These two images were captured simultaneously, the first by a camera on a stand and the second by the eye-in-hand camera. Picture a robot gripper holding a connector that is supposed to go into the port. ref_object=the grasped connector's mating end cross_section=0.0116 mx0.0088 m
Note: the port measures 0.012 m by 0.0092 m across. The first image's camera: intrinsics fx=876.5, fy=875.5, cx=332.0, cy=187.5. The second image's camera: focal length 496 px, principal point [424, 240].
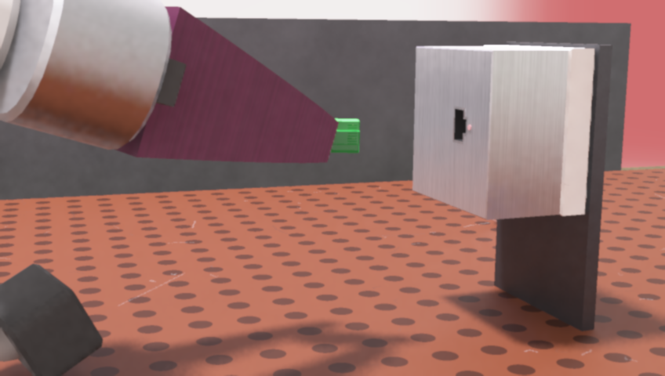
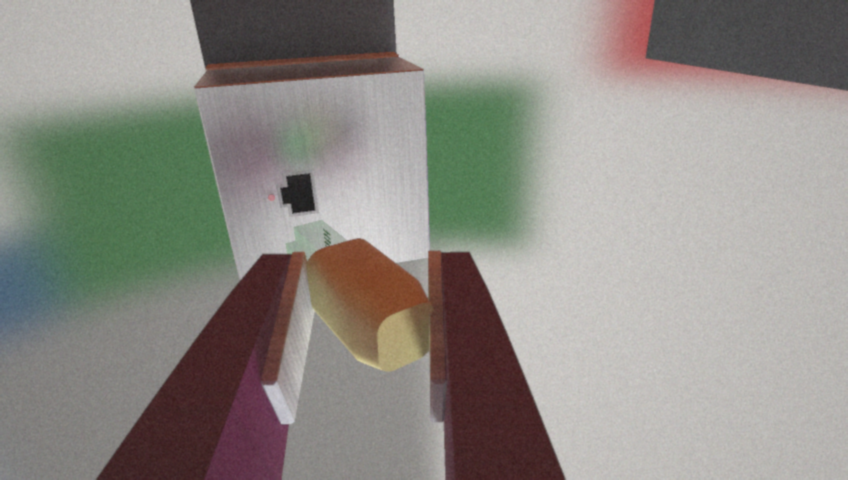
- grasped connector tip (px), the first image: [358, 136]
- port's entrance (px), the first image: [458, 125]
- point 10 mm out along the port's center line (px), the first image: [435, 125]
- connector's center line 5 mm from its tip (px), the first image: [345, 135]
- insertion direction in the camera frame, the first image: [0.94, -0.05, 0.35]
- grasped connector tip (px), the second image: [310, 246]
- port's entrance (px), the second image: [301, 193]
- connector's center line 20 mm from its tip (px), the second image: [351, 285]
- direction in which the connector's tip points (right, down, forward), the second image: [-0.57, -0.37, 0.73]
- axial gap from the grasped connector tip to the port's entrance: 41.3 mm
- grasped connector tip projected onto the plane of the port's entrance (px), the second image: [299, 184]
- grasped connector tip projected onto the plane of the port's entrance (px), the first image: [458, 132]
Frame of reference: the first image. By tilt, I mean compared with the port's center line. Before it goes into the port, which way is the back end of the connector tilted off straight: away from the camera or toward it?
The back end is tilted 19° away from the camera.
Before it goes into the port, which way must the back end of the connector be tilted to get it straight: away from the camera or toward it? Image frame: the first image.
The back end must be tilted 19° toward the camera.
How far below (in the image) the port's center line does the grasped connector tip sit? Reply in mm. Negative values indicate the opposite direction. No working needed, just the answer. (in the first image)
+2.8
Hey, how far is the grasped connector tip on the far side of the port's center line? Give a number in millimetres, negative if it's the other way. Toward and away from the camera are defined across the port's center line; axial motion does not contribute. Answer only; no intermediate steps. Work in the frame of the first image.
+0.4
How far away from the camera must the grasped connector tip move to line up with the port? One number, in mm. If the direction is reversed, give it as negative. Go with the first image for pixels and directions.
-0.4
